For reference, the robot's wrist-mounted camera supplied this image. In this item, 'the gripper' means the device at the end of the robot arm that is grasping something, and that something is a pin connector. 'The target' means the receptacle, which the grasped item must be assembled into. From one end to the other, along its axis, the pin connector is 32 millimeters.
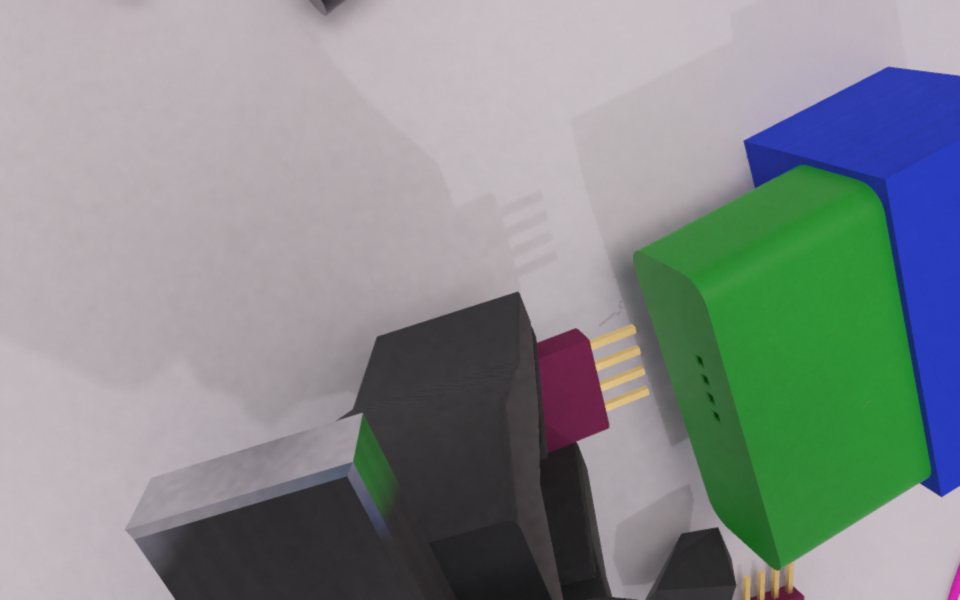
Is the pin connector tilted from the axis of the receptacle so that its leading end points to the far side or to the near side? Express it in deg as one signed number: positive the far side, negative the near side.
0
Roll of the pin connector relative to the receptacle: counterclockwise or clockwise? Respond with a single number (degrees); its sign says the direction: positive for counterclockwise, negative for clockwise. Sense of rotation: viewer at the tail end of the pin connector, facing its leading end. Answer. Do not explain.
0
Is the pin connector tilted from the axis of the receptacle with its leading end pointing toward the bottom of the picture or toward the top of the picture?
down
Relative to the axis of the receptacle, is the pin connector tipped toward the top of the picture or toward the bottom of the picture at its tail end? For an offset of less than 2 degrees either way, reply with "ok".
up
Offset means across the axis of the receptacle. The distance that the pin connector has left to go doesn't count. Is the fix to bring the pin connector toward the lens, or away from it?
Away from the lens, 6 mm.
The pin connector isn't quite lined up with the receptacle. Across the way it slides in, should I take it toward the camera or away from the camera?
away
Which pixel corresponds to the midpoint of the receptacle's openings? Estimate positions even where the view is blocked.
[707, 389]
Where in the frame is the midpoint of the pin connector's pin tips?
[640, 359]
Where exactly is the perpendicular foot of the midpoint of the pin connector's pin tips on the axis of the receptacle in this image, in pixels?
[660, 416]
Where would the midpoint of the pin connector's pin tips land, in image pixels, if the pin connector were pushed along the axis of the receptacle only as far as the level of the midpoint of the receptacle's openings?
[689, 332]
